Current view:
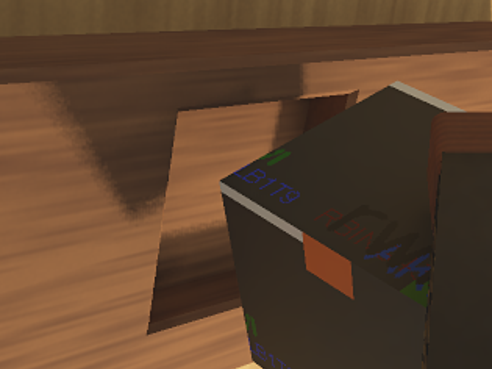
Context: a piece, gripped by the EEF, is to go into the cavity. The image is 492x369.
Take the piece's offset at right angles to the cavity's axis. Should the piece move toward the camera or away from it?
away
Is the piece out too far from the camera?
No
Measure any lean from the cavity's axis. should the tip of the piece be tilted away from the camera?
no
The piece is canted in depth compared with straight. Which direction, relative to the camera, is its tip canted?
Away from the camera
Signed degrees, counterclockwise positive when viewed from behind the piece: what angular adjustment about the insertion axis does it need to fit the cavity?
-20
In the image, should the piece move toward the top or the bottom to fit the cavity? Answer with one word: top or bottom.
bottom
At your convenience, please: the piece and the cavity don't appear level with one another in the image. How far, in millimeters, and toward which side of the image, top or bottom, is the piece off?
Toward the top, 3.6 mm
